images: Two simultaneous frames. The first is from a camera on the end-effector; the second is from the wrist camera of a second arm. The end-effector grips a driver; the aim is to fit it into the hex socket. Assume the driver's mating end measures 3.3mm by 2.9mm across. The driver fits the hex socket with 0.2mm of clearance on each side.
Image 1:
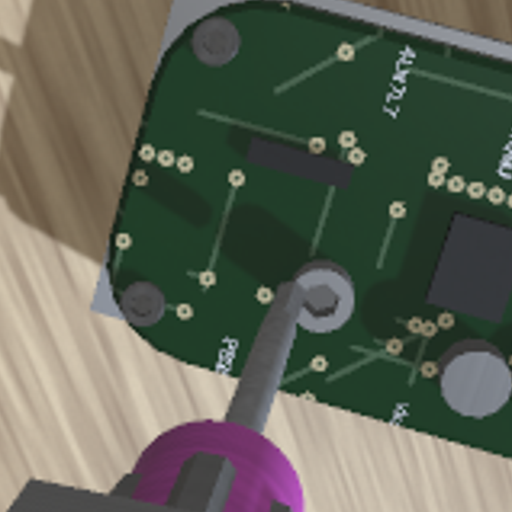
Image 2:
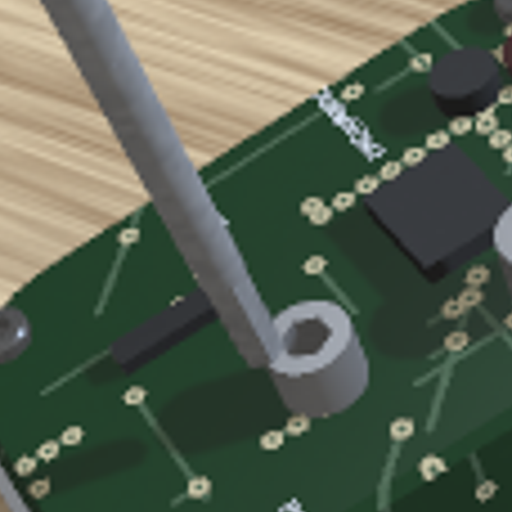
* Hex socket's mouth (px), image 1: (321, 301)
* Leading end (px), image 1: (291, 294)
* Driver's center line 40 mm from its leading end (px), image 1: (232, 455)
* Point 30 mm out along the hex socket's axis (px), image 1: (317, 380)
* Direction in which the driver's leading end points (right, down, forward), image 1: [0.23, -0.34, 0.91]
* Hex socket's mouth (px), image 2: (305, 337)
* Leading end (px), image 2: (262, 350)
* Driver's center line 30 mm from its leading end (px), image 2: (120, 87)
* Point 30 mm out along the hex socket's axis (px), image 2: (167, 27)
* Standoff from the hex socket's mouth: 1 mm
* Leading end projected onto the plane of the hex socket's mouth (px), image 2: (267, 361)
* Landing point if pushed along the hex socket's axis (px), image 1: (291, 292)
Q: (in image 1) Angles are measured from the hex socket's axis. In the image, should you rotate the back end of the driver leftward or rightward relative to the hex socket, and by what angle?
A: Rightward, 5°
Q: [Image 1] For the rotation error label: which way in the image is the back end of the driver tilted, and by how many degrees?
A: Left, 5°
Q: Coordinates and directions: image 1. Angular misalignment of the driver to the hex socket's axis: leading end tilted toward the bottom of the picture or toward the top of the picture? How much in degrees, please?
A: Up, 6 degrees
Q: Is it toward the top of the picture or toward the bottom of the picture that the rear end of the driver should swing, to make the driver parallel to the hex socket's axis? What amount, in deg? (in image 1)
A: Up, 6 degrees
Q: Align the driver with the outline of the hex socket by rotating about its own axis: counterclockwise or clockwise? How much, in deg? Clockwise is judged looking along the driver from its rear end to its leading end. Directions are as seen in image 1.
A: 0 degrees
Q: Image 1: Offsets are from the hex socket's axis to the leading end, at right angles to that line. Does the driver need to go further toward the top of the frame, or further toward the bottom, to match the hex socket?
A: Further toward the bottom
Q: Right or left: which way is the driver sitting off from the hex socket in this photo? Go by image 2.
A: left
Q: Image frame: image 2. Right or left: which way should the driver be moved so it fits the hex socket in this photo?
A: right
